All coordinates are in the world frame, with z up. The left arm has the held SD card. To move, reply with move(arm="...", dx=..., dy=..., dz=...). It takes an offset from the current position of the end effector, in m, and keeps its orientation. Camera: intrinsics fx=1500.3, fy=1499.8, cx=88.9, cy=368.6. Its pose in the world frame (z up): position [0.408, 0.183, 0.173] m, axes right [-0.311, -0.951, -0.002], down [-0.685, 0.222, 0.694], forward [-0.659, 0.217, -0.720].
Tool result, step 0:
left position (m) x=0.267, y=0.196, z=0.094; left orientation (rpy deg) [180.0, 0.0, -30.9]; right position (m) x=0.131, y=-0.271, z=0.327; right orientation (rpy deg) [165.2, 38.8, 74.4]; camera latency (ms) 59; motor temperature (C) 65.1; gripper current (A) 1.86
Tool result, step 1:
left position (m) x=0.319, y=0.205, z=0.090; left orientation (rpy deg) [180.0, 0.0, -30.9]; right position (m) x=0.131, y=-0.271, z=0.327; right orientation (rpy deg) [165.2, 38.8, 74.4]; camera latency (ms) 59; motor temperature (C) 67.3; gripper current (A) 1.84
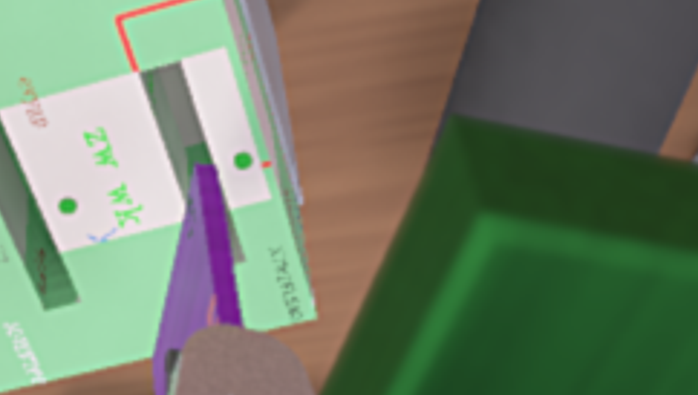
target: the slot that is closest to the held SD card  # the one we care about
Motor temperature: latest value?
67.3 C
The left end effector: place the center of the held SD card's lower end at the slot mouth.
move(arm="left", dx=0.001, dy=-0.002, dz=-0.013)
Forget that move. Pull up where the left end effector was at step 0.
x=0.267, y=0.196, z=0.094
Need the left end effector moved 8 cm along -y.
move(arm="left", dx=0.000, dy=-0.080, dz=0.000)
